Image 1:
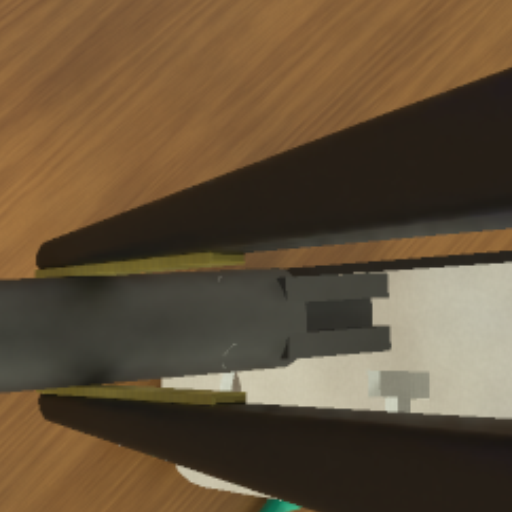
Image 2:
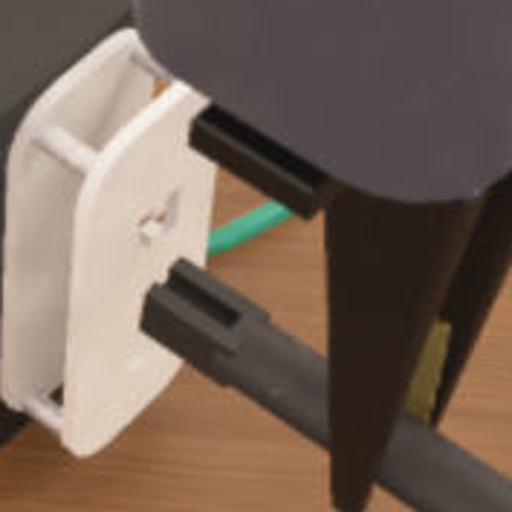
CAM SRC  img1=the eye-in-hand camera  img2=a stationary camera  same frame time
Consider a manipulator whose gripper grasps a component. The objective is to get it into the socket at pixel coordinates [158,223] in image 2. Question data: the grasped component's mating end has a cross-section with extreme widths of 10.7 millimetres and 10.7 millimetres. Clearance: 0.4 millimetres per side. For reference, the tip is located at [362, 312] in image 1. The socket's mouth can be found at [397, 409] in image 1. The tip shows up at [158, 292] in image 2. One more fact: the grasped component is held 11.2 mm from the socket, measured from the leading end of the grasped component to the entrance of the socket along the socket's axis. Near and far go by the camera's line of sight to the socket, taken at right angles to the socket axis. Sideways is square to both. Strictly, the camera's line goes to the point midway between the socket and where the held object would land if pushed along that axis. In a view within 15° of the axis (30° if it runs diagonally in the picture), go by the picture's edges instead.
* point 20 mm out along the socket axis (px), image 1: [297, 416]
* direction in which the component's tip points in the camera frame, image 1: [0.90, -0.07, 0.44]
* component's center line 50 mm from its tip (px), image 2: [415, 463]
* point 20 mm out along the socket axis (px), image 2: [251, 285]
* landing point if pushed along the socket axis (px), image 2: [107, 257]
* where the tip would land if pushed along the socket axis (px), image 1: [417, 311]
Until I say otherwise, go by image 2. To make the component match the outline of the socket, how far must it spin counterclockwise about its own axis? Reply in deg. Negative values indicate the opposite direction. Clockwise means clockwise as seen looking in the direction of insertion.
0
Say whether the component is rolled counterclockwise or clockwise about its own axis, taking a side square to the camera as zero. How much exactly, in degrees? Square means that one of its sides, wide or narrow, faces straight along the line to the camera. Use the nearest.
clockwise, 34°
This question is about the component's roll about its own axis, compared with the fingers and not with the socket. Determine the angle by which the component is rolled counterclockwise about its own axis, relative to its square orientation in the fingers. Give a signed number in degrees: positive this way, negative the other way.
0
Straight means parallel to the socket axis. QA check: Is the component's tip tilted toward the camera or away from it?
The tip is tilted 4° toward the camera.
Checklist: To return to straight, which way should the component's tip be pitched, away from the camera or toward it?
The tip should be pitched 4° away from the camera.
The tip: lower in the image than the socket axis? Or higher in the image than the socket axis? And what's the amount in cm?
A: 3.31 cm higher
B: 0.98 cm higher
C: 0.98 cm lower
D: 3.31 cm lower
C
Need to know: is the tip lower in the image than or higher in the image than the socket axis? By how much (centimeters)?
lower, 0.98 cm
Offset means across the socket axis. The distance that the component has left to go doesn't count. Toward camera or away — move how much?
11.2 mm away from the camera.
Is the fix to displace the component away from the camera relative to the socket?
Yes
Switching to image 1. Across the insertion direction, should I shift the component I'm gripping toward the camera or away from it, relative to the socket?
I should shift it away from the camera.
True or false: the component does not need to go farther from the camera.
False
